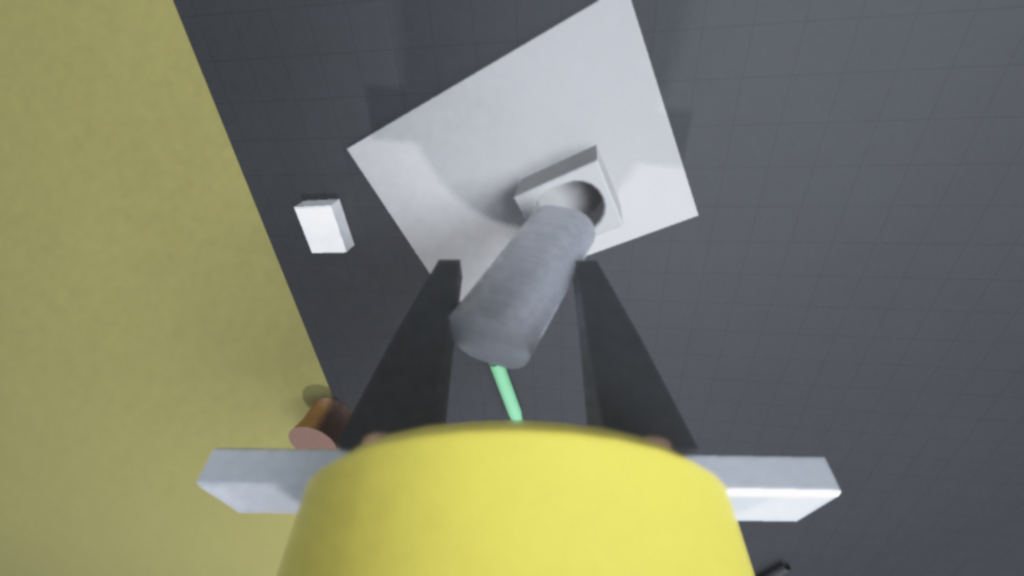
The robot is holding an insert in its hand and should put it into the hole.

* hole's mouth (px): (568, 211)
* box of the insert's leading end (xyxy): [530, 205, 595, 252]
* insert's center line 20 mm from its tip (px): (534, 269)
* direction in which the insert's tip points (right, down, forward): [0.42, -0.60, 0.68]
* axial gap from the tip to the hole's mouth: 13.9 mm
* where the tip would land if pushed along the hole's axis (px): (564, 210)
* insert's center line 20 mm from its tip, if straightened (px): (557, 263)
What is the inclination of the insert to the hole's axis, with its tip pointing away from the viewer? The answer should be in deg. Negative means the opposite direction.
-9
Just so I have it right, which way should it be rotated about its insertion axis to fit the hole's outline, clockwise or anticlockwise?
Anticlockwise
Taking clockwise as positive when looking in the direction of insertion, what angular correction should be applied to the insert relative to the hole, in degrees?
-27°
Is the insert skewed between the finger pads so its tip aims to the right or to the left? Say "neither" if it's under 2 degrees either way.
right
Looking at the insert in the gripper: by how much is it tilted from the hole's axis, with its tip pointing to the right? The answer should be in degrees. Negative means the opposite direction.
15
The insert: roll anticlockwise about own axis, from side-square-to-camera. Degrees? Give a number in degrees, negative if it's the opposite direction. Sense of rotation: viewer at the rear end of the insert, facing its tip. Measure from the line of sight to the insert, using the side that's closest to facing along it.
27
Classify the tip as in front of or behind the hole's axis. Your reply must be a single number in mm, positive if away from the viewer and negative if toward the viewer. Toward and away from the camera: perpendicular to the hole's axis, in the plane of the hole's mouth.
-0.3
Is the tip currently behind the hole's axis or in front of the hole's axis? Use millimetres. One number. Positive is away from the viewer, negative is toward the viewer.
-0.3
